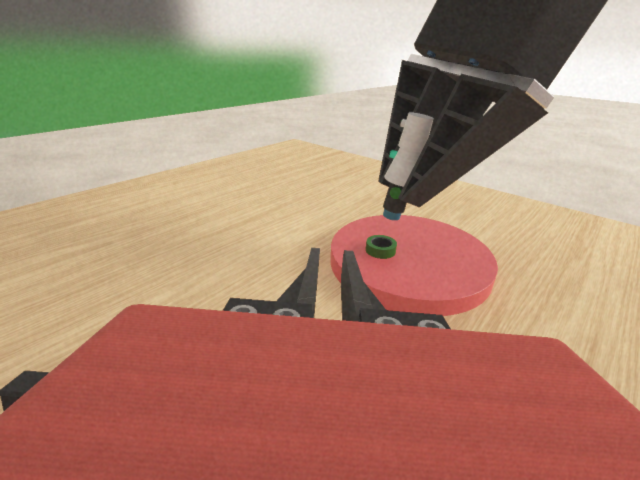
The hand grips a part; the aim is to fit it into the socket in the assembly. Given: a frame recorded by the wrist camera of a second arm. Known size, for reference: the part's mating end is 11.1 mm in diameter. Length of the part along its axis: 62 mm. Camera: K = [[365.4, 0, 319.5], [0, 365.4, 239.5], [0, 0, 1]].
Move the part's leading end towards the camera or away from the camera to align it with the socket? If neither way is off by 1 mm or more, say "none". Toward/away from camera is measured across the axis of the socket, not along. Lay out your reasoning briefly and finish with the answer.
Tip at [391, 216], socket at [381, 242]
Gap along the axis ≈ 17.3 mm
Pushed straight in, it lands at [387, 240]
Its miss has a component of 2.2 px away from the camera
Scale that way ≈ 0.74 px/mm
Offset = 2.2 / 0.74 = 3.0 mm
Answer: Towards

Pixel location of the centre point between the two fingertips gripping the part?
[398, 194]

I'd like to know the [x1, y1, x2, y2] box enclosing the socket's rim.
[371, 237, 391, 246]

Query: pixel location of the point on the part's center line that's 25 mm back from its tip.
[402, 179]

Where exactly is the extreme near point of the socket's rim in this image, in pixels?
[380, 246]

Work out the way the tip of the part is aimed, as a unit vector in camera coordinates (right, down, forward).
[-0.17, 0.86, 0.49]

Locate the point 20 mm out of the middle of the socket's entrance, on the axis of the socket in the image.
[385, 214]

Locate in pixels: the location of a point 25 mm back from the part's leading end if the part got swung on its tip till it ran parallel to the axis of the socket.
[396, 178]

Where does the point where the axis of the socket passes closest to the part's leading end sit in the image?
[384, 217]

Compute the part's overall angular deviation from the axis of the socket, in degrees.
8
